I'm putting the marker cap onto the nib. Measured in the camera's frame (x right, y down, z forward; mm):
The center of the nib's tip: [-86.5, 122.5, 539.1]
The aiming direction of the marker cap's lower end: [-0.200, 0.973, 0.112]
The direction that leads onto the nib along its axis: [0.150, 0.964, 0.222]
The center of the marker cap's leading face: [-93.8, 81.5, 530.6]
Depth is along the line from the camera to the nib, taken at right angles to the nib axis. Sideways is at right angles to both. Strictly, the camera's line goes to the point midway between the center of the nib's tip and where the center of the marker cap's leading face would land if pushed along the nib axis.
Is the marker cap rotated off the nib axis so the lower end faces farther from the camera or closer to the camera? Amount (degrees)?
closer, 1°

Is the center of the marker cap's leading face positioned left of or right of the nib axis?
left

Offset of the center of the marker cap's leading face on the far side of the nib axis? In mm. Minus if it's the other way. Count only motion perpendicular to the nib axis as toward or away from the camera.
1.1

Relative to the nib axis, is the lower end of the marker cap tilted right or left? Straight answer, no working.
left
